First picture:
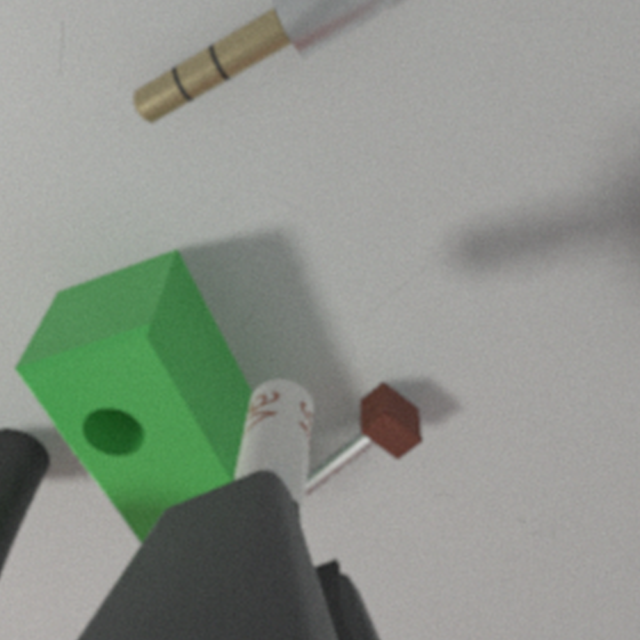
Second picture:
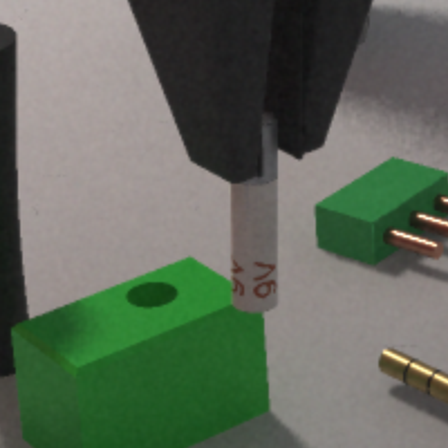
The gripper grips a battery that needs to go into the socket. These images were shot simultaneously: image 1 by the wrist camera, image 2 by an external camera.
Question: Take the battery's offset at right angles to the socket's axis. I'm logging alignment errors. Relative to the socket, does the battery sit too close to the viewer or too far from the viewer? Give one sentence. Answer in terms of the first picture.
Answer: It sits too close to the viewer.
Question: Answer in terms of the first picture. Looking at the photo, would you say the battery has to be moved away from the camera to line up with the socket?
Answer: Yes
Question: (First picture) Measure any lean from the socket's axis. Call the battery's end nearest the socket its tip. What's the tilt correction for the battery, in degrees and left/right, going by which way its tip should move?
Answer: 2° left
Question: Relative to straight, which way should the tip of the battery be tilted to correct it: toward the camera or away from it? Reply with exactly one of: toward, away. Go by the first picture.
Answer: toward
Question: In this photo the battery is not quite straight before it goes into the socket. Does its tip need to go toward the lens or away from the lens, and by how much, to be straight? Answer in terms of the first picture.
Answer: Toward the lens, 3°
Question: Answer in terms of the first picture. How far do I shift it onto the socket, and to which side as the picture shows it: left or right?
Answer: 28.4 mm to the left
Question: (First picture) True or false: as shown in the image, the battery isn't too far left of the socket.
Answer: True
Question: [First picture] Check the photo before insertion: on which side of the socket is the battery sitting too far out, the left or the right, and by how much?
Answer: The right, 28.4 mm
